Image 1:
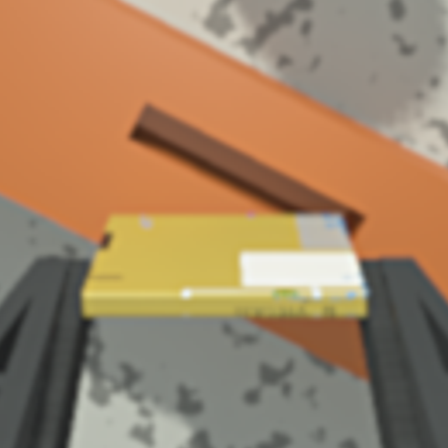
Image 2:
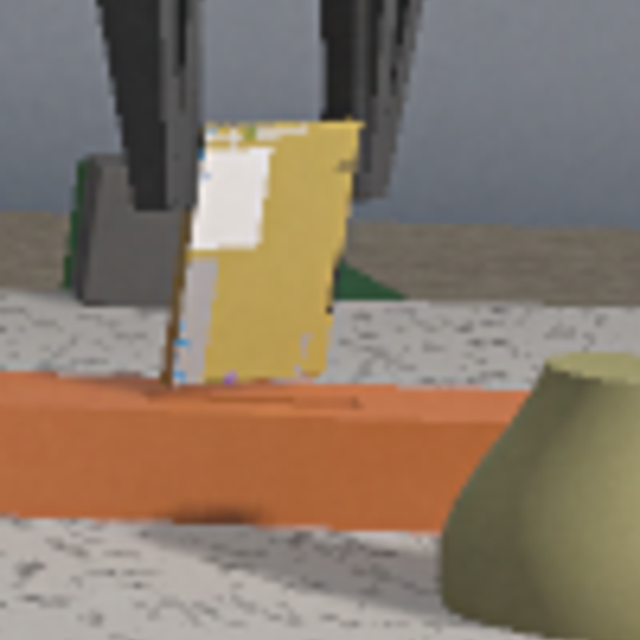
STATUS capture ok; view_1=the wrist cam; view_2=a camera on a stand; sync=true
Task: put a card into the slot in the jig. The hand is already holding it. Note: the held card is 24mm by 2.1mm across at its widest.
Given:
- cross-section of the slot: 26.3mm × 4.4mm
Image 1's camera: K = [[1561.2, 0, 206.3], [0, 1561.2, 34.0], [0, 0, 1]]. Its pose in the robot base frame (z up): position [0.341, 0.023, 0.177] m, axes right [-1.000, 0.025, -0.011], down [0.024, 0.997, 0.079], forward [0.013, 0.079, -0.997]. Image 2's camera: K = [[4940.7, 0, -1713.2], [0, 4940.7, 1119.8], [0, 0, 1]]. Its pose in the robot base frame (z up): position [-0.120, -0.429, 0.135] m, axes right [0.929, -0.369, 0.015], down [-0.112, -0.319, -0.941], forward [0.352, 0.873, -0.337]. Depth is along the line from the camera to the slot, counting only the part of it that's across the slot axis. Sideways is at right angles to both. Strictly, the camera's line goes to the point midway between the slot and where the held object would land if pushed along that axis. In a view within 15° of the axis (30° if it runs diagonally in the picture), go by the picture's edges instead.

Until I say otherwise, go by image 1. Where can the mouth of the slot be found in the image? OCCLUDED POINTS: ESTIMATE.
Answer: [247, 177]
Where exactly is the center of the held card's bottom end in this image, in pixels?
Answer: [225, 224]
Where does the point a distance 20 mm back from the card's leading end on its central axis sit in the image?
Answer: [225, 271]
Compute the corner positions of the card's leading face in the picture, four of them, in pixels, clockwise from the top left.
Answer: [110, 214], [340, 215], [339, 234], [110, 234]
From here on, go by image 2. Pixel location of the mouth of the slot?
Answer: [251, 400]
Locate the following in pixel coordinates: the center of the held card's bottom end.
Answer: [242, 379]
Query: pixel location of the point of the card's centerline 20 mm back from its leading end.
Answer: [264, 220]
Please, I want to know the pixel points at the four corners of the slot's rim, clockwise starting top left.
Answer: [139, 392], [355, 400], [365, 407], [147, 399]
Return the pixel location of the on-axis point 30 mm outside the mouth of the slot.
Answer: [287, 159]
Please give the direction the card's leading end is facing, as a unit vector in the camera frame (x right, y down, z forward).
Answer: [-0.01, 0.95, 0.33]
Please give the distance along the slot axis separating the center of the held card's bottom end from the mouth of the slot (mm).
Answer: 2
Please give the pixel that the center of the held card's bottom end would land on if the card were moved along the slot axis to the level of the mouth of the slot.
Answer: [240, 391]
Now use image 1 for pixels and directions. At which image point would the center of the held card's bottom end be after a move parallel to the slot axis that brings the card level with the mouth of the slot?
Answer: [225, 221]
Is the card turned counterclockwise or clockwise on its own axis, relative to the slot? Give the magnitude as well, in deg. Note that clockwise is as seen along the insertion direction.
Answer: 28 deg counterclockwise
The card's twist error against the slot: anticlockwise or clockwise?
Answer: The twist error is anticlockwise.
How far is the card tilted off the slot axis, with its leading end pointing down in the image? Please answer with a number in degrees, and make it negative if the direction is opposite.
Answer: -1
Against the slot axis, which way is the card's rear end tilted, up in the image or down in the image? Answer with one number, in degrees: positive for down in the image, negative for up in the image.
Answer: 1
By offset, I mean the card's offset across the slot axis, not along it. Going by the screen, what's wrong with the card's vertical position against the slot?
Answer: It's low
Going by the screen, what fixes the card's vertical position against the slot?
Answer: Bring it higher
